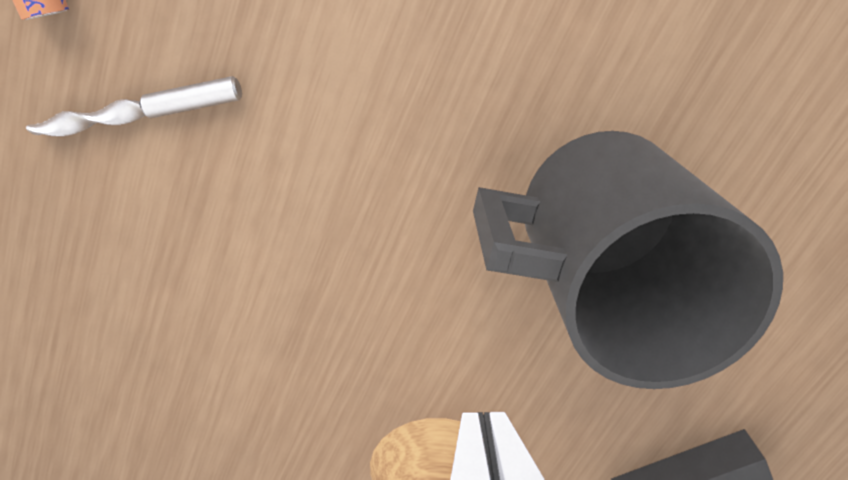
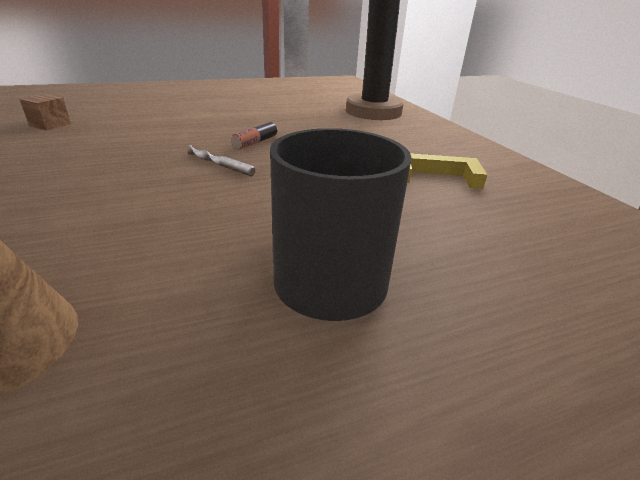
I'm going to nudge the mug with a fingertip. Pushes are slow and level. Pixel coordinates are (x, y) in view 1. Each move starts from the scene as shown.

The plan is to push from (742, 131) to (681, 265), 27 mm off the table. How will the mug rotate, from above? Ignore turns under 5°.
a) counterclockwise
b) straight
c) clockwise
c

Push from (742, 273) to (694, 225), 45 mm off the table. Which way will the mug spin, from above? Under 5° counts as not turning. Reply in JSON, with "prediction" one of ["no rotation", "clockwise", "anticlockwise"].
{"prediction": "anticlockwise"}
